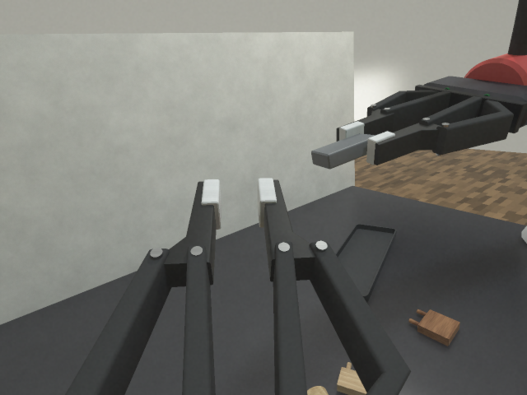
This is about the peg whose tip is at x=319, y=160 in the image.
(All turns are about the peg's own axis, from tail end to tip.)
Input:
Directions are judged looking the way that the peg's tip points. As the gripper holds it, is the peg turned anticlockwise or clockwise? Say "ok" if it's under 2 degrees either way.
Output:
Clockwise
